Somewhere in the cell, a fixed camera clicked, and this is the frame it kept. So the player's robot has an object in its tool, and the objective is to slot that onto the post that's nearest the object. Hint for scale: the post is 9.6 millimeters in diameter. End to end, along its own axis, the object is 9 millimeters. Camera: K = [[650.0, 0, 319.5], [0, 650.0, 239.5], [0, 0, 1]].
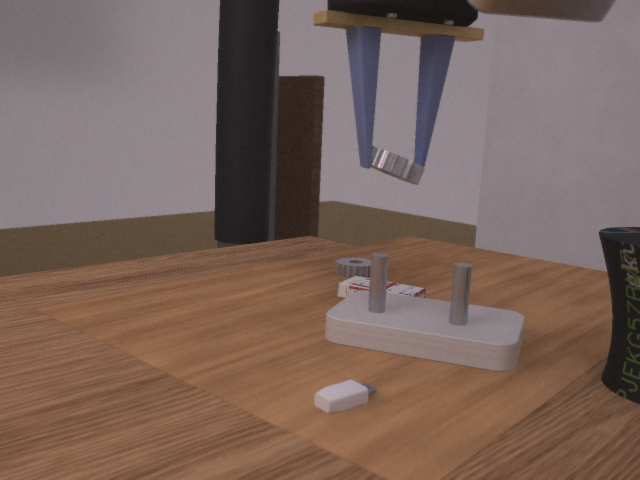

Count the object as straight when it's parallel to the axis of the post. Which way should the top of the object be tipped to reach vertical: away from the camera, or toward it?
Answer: toward
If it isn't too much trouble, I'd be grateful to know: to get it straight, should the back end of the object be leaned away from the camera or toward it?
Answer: Toward
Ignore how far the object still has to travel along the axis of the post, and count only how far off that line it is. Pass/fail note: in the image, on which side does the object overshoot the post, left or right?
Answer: Right
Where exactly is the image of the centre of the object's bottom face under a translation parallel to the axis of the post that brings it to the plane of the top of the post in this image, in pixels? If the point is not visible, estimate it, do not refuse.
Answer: (383, 256)
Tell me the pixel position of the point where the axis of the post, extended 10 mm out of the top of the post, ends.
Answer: (381, 237)
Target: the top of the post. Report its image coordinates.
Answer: (379, 254)
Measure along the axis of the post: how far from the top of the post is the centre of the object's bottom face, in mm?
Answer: 46.0 mm
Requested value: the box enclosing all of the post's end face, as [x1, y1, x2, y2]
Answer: [371, 253, 388, 256]
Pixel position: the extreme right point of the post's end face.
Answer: (388, 255)
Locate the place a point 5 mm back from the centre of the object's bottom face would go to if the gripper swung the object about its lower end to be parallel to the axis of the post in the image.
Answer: (389, 164)
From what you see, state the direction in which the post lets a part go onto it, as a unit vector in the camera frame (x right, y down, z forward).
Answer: [-0.04, 0.98, 0.19]
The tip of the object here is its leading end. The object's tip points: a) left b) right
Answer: a
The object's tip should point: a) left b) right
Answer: b
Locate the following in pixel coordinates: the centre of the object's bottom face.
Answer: (389, 173)
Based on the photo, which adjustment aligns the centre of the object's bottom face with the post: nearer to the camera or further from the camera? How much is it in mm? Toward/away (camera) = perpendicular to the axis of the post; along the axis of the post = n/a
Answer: Can't tell exactly from this view: probably between 5.0 mm nearer and 7.0 mm further. A closer look or another angle would help.
